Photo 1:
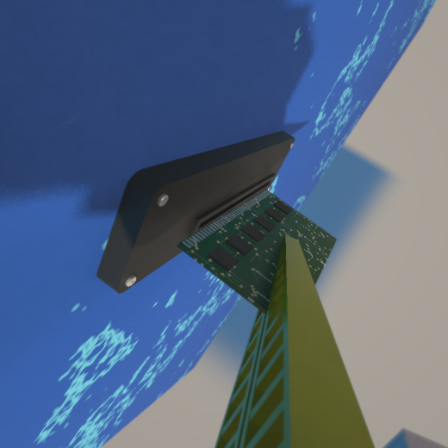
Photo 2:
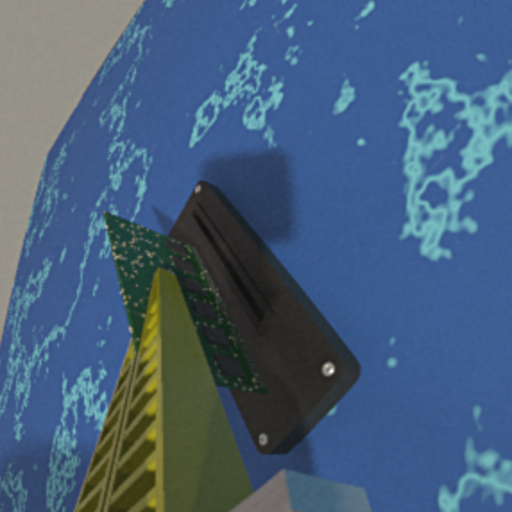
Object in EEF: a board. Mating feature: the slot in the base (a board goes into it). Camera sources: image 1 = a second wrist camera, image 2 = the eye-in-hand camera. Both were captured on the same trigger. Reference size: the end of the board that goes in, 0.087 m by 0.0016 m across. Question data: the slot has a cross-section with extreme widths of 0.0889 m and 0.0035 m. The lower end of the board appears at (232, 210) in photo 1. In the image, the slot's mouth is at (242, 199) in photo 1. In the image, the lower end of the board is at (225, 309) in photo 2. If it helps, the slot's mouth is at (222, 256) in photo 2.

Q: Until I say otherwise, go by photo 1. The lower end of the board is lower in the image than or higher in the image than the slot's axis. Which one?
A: Lower

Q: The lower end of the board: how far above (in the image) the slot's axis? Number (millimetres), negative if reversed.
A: -7

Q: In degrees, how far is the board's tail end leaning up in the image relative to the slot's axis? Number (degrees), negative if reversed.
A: -3
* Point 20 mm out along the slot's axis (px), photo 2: (185, 243)
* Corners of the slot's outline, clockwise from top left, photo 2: (194, 209), (264, 315), (259, 322), (191, 214)
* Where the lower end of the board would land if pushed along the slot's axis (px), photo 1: (221, 203)
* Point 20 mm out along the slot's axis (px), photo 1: (272, 219)

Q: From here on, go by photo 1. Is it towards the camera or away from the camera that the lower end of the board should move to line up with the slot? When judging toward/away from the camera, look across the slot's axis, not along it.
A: Away

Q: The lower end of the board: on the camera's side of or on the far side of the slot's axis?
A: Camera's side
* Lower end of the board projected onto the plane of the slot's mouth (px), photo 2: (237, 312)
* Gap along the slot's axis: 6 mm
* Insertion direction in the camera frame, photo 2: [0.87, 0.31, 0.38]

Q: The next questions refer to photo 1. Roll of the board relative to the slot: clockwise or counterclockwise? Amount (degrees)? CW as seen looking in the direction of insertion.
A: Clockwise, 2°

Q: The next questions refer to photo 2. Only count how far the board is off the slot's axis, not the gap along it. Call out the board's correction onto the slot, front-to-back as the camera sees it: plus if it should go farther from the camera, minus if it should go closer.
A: +24 mm

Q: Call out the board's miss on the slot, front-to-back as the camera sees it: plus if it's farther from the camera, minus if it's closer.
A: -24 mm
